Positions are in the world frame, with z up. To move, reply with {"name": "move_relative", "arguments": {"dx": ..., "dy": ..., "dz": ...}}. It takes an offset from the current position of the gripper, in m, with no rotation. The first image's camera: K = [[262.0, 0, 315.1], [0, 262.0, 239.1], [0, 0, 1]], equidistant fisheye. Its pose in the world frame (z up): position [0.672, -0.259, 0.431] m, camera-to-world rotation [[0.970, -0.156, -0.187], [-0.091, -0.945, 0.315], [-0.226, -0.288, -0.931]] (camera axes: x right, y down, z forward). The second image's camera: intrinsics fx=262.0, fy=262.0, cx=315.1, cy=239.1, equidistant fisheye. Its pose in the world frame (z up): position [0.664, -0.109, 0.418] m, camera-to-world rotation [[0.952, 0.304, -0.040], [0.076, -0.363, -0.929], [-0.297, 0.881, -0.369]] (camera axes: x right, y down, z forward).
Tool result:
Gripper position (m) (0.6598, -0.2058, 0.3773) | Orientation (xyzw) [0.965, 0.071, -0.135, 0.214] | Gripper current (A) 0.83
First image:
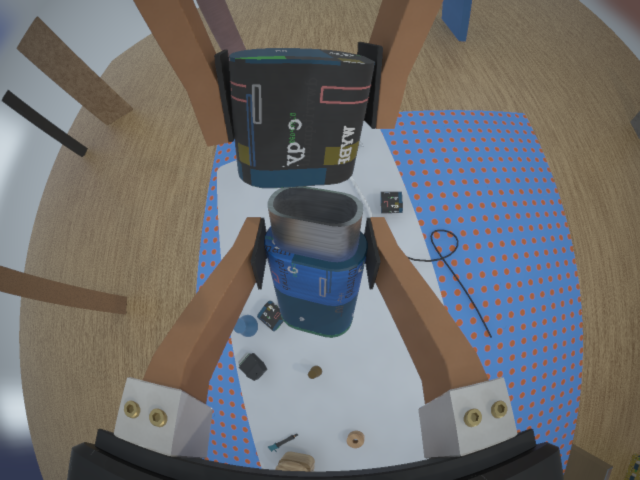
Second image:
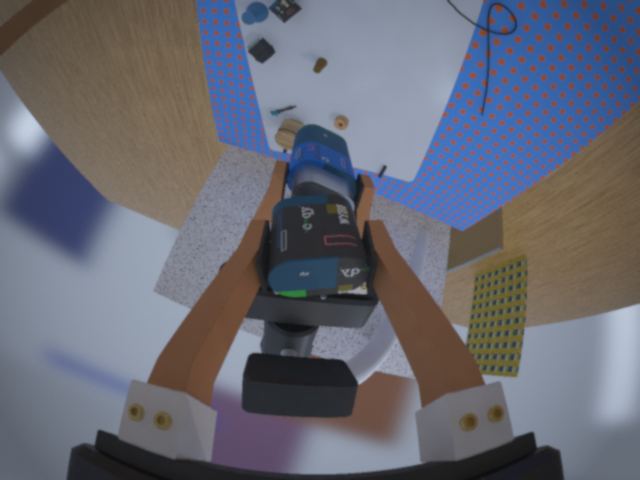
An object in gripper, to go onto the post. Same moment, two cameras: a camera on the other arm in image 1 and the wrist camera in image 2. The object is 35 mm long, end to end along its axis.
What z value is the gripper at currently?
0.3773 m
